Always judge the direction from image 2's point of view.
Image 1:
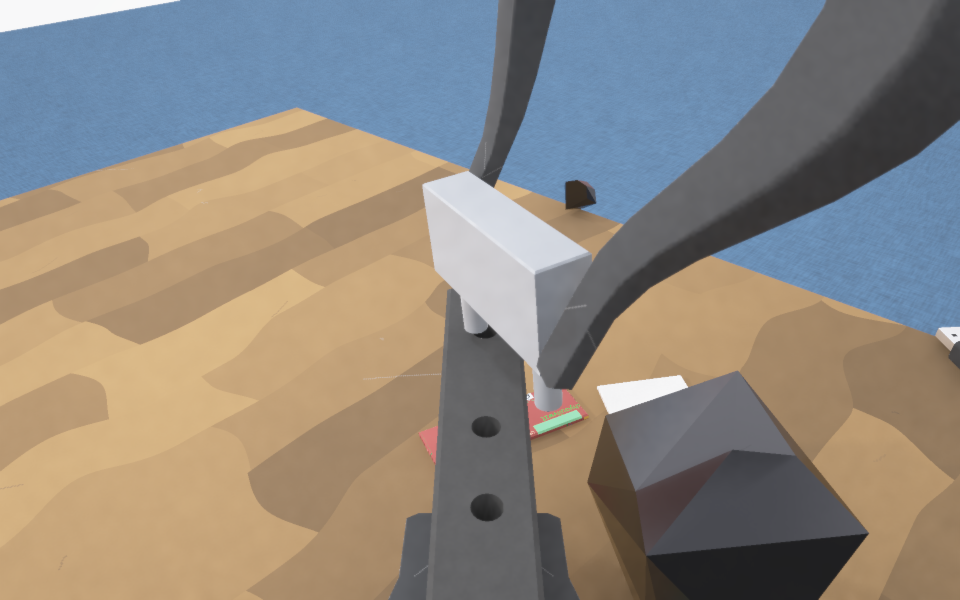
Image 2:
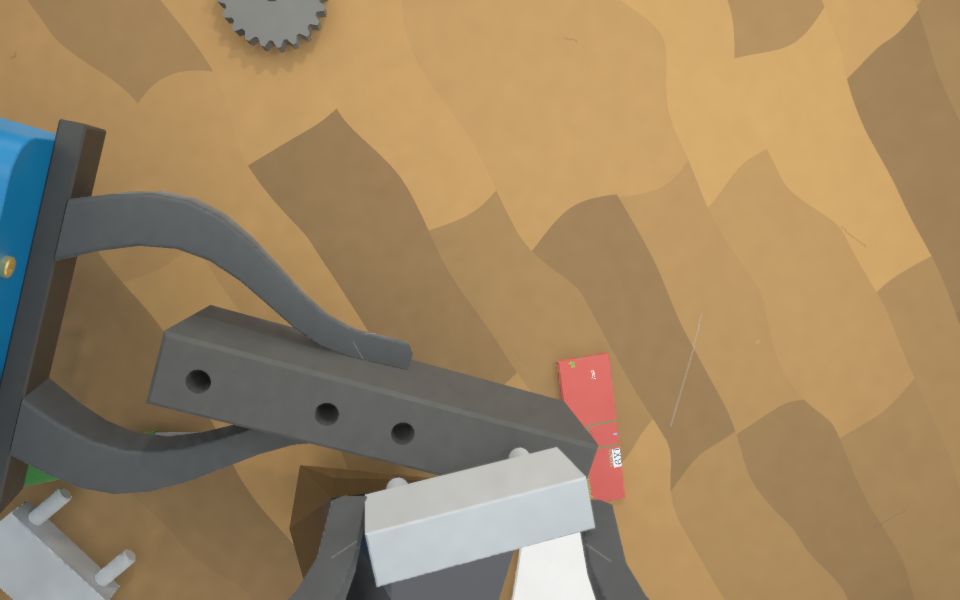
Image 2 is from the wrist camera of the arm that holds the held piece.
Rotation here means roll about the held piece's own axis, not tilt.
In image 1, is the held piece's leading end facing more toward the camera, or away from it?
Away
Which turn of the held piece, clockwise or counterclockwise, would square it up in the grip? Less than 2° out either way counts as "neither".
Clockwise
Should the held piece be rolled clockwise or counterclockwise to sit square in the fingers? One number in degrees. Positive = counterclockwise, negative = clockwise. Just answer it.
-12
